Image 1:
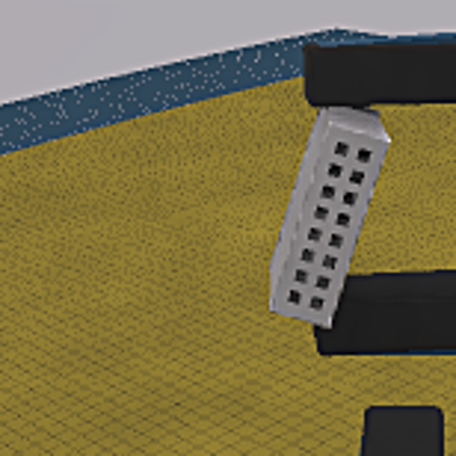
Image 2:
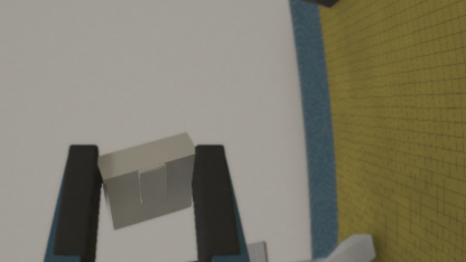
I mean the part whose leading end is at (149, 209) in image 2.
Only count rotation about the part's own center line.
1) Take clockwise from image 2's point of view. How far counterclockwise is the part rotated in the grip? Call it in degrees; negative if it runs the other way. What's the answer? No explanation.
19
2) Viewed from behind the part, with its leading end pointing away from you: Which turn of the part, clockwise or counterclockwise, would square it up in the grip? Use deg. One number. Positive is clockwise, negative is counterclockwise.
19
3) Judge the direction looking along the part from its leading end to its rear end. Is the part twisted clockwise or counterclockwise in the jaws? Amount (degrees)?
19° clockwise
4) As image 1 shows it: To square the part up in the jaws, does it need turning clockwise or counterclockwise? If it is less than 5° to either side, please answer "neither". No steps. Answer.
counterclockwise
